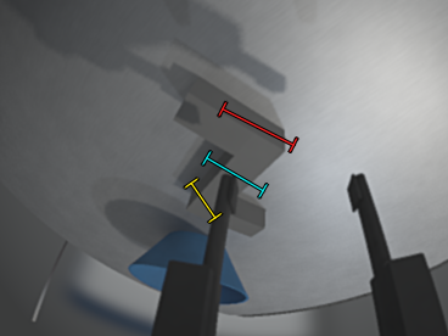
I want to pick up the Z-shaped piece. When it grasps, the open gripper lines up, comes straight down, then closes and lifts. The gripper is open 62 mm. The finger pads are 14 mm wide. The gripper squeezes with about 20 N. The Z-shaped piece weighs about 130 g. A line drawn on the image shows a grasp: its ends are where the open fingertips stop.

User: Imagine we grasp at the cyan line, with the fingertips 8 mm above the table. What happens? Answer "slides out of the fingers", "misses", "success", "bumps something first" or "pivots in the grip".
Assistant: success
